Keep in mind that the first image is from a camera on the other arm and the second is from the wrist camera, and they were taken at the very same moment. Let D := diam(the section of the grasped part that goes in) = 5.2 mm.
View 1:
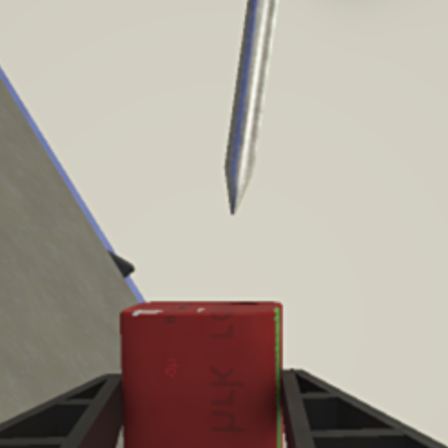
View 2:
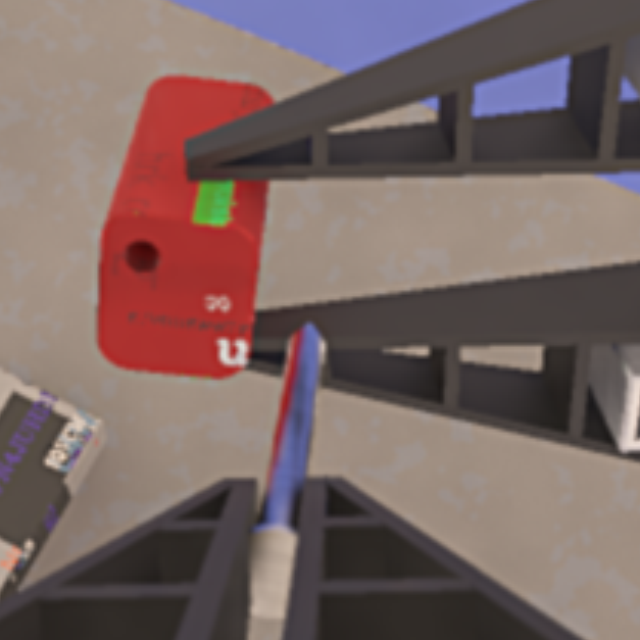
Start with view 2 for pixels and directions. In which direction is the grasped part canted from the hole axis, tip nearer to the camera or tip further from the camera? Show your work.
Tip at [309, 325]
50 mm back along its center line: [285, 486]
If it were straight, that would be at [296, 537]
The difference has a component of 45.9 px nearer to the camera
At about 6.36 px/mm, that's 45.9 / 6.36 = 7.2 mm
Its back end leans asin(7.2 / 50) = 8° that way, so its tip points further from the camera
=> further
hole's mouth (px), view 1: [244, 303]
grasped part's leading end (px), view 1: [232, 214]
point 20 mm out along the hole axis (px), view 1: [243, 206]
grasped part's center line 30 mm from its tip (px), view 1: [257, 39]
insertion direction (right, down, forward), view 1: [0.01, 0.99, 0.11]
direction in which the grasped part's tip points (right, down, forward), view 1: [-0.14, 0.99, 0.09]
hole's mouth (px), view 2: [142, 256]
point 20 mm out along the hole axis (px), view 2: [125, 320]
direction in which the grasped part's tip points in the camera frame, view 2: [0.06, -0.42, 0.90]
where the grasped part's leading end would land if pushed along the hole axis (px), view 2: [313, 267]
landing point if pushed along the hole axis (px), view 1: [233, 318]
